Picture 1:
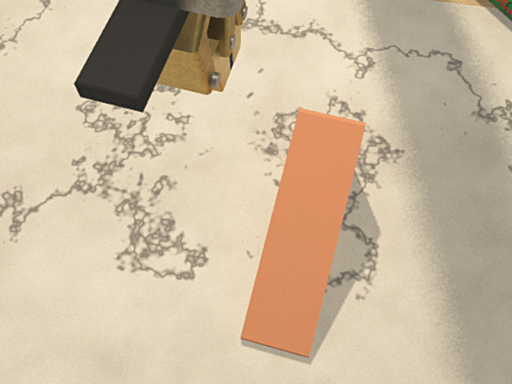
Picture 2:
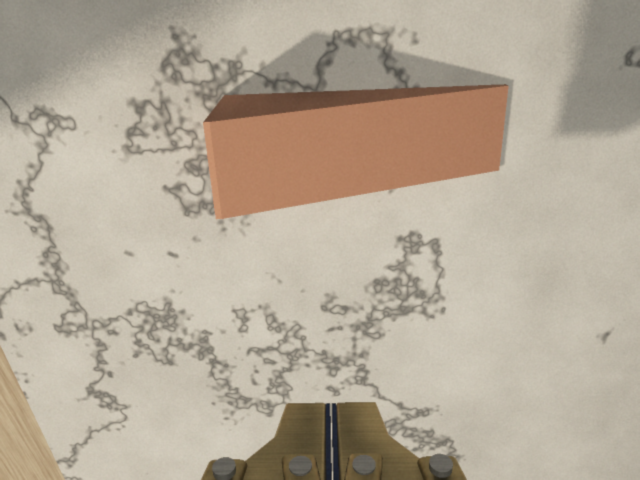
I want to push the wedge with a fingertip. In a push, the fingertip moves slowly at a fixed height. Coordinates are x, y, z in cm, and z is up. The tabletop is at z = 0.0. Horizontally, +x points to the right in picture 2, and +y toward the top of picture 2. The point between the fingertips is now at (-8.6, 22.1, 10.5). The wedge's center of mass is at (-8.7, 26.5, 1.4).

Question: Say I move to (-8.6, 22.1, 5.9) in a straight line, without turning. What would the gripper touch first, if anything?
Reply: Nothing
